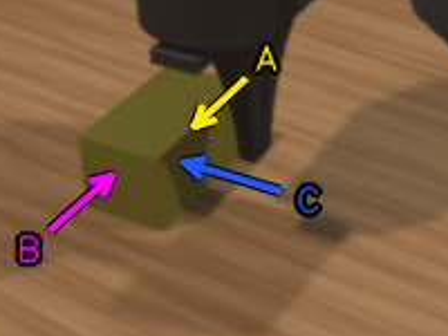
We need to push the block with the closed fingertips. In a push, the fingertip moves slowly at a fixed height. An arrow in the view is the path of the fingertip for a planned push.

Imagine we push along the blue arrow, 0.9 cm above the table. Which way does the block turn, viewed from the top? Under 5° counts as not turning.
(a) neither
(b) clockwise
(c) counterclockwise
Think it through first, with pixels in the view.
The push goes from (278, 190) to (184, 162).
In the view, it goes mostly left.
The center of mass is at (166, 142). Projected to the push's height, it's at (168, 157).
The push's line passes through the center of mass.
Pushing left, through the center of mass, slides it with almost no turn.
Answer: a
